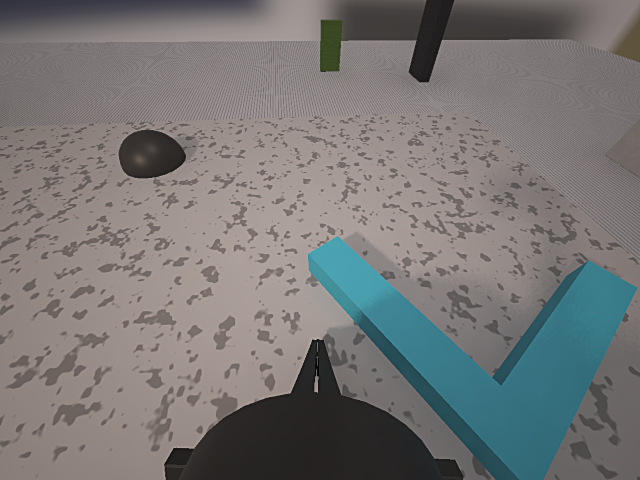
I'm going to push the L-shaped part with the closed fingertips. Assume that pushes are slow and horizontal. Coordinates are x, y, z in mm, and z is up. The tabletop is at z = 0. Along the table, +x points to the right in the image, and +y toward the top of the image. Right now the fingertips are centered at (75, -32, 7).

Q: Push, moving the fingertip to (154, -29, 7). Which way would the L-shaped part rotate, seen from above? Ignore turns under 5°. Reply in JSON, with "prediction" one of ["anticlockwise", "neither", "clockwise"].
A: {"prediction": "neither"}
